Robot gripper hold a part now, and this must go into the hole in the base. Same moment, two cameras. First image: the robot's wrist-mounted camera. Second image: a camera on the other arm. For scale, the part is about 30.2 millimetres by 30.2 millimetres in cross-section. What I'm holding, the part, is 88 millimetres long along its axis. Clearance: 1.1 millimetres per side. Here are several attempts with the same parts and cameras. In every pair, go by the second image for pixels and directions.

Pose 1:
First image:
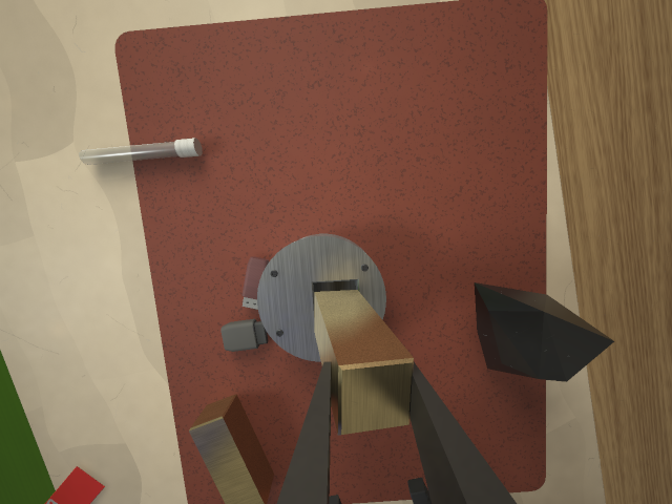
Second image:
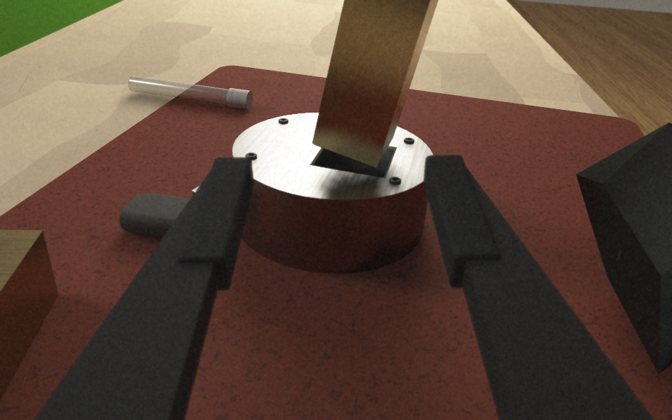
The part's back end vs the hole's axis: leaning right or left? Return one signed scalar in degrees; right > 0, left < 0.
9
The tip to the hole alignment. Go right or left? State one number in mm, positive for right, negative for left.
1.3
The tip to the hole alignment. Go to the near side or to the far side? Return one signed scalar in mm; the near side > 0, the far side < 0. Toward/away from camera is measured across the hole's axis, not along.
-2.7
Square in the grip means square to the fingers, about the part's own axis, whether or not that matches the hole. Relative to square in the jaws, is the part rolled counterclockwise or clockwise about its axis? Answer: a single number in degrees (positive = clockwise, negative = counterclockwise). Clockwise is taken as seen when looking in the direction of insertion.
0
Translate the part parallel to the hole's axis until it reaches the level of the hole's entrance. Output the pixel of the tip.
(352,158)
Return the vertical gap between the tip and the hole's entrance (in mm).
7.7

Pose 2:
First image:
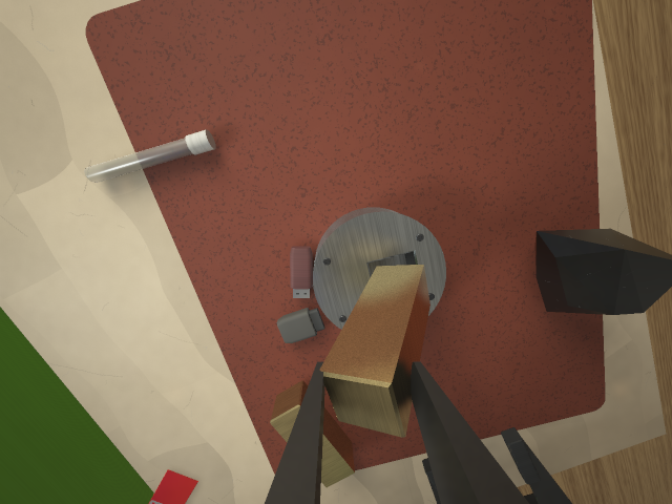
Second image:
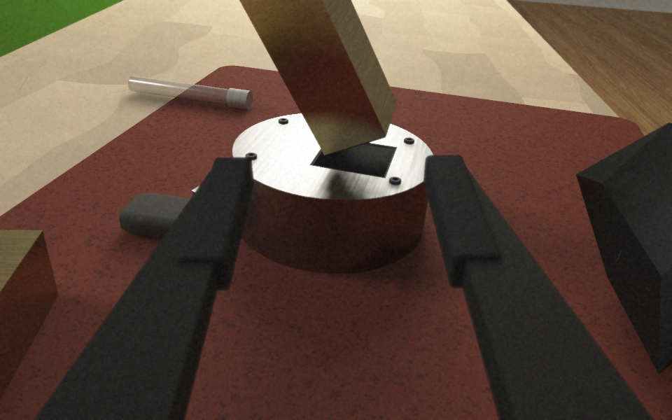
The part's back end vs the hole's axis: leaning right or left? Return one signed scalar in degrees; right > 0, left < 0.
-29
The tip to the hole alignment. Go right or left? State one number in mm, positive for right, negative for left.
-2.3
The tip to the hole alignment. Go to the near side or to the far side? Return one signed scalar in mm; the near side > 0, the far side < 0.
-0.1
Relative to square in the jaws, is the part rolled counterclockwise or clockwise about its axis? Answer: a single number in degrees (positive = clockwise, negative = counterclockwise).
-16
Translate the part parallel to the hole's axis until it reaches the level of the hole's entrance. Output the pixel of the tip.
(360,156)
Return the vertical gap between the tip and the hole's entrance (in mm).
12.8

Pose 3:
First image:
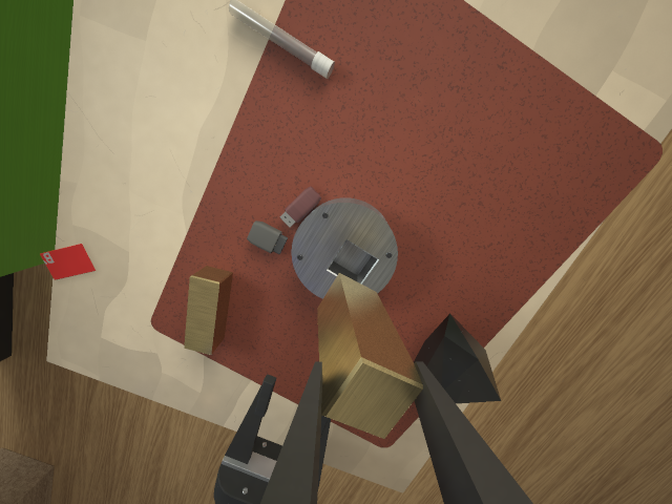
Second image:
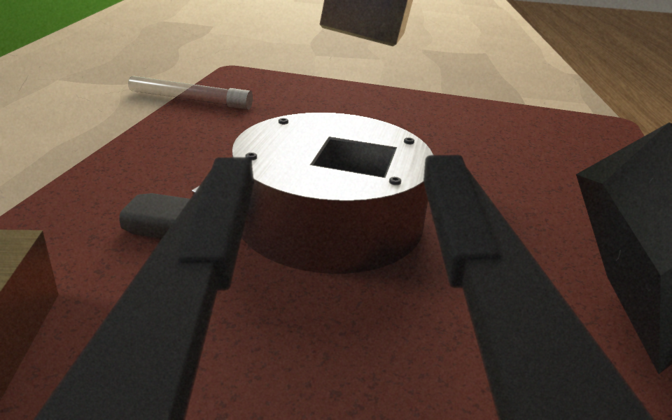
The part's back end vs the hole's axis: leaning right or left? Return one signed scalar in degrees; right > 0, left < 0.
8
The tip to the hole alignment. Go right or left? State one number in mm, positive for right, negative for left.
1.1
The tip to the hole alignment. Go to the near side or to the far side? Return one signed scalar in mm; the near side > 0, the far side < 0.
-5.8
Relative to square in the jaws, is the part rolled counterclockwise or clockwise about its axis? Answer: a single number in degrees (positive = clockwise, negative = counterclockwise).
30
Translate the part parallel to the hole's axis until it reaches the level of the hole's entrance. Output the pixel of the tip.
(352,161)
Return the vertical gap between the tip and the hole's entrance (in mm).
57.5

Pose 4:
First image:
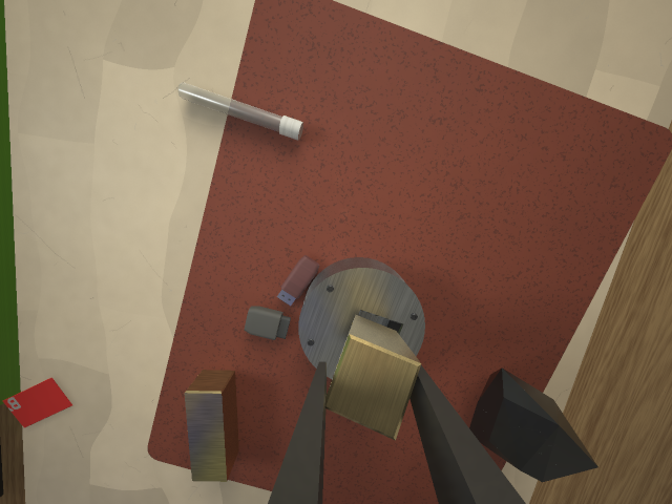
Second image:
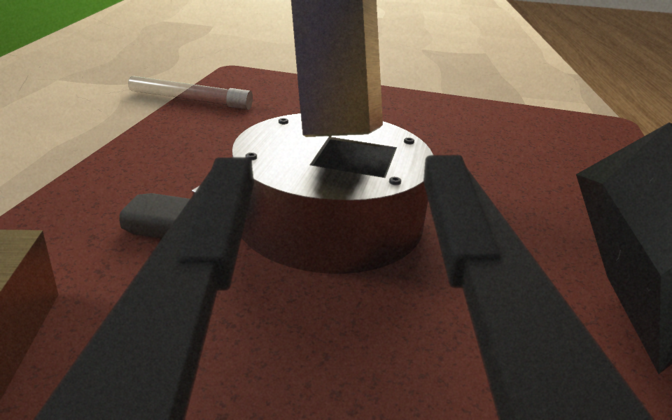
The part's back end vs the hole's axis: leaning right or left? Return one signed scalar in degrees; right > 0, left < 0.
-8
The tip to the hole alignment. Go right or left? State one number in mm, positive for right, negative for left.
5.8
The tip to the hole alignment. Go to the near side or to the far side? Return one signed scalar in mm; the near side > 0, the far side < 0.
0.7
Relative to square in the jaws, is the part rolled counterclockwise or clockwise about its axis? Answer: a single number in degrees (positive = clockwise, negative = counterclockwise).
21
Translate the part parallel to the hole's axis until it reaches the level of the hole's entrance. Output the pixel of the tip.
(342,154)
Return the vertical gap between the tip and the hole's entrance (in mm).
10.8

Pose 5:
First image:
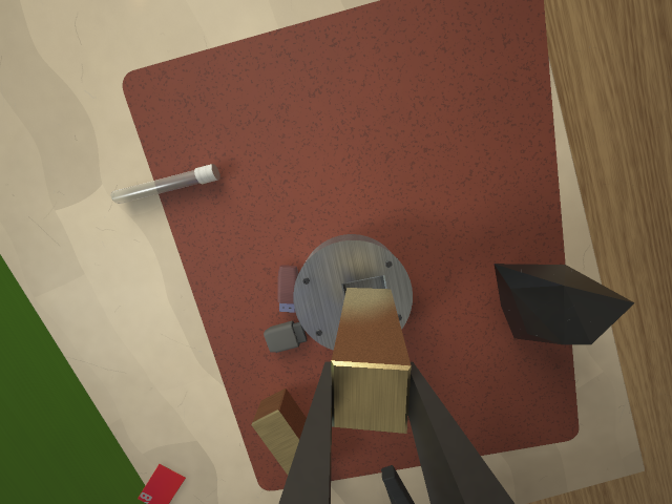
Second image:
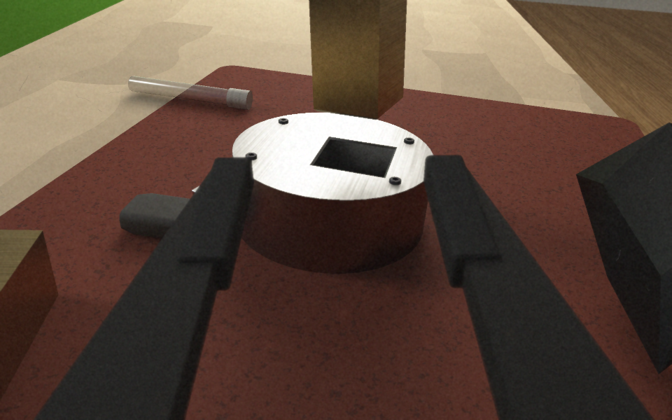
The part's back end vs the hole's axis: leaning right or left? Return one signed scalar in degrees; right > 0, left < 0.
-5
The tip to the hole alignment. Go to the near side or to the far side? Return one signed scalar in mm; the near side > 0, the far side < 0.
2.9
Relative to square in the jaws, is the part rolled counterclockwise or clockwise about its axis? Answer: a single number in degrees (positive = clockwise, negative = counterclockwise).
0
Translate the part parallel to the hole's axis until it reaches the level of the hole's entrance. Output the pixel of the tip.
(355,153)
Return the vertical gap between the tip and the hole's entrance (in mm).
23.4
